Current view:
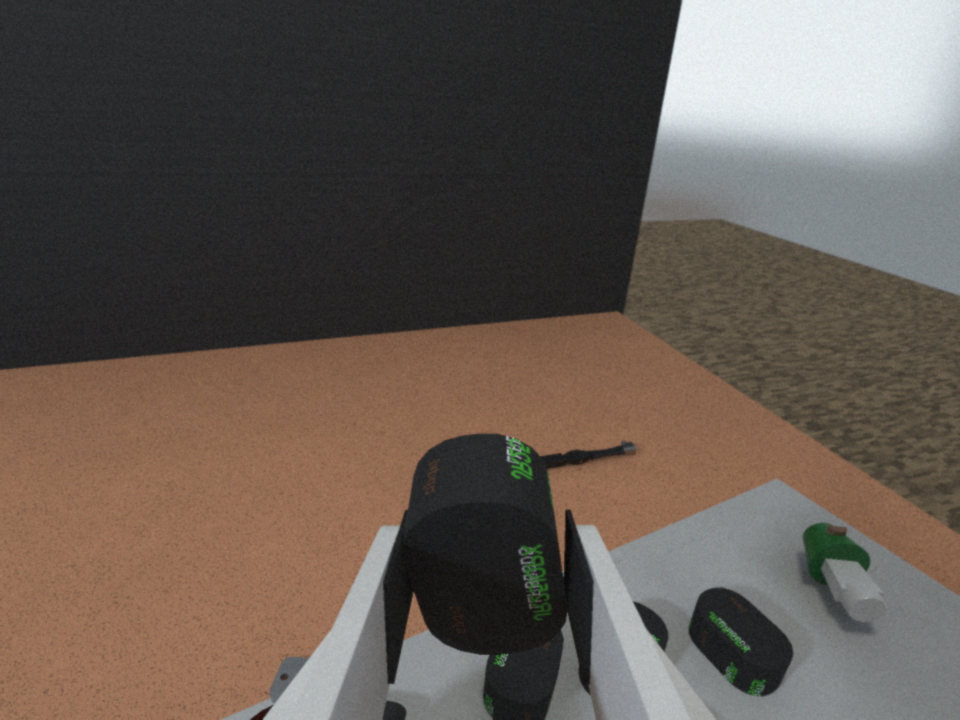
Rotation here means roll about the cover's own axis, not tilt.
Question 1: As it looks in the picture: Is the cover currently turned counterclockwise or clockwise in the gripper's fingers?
Counterclockwise
